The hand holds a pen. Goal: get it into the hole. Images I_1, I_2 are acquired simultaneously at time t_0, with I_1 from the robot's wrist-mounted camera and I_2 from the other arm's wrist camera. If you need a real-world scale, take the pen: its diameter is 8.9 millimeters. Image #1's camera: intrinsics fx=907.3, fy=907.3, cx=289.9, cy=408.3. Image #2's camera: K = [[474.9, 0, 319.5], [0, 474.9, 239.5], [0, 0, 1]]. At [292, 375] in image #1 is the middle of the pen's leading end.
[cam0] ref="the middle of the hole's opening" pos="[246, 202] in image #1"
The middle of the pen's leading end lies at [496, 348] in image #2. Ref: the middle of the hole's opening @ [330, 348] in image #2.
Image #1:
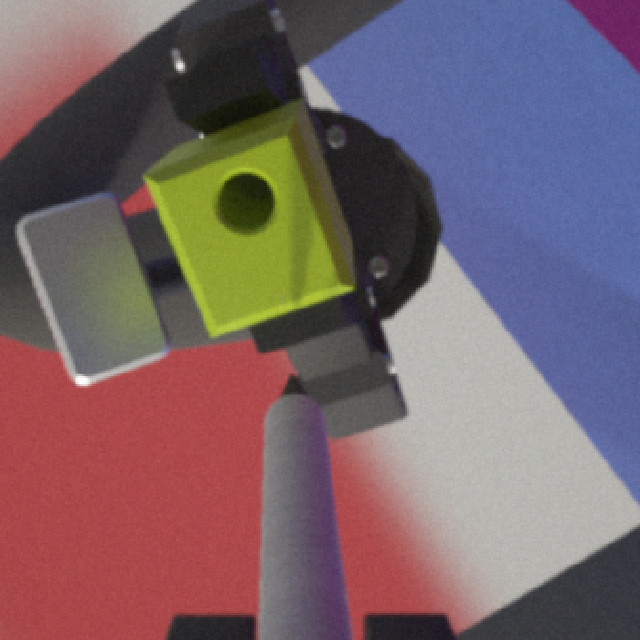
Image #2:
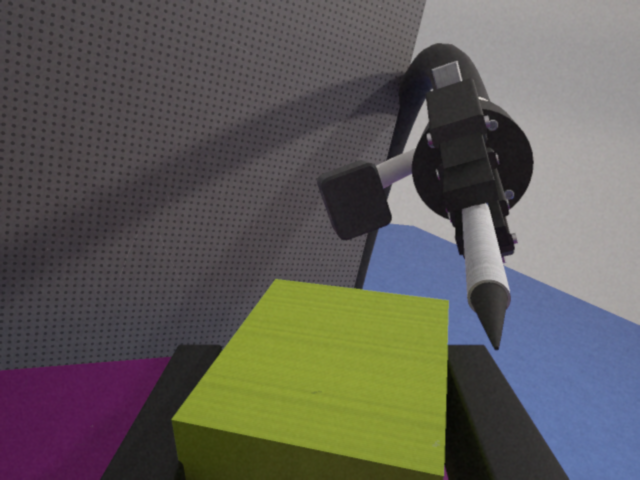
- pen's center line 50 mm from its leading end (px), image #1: [299, 522]
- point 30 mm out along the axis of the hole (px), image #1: [226, 245]
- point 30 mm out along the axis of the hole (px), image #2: [359, 275]
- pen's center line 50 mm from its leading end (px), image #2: [481, 250]
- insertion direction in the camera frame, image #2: [-0.26, 0.38, -0.89]
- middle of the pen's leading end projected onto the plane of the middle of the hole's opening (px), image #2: [498, 361]
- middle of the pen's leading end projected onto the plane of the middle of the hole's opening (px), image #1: [293, 367]
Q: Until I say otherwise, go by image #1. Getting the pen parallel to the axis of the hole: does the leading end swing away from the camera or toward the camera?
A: toward
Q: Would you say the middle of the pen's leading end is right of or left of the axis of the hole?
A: right
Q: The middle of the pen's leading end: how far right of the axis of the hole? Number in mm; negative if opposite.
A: +14
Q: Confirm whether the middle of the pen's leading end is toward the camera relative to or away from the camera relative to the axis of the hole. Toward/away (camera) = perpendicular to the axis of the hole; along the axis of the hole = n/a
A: away
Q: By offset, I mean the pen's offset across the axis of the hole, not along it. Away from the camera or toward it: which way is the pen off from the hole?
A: away
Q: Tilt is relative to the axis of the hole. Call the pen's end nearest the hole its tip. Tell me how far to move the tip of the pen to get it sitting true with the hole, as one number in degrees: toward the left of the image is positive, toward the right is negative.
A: -3°
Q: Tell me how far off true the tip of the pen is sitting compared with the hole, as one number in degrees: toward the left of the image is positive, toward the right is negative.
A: 3°
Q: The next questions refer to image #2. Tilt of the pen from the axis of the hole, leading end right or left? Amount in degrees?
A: 0°
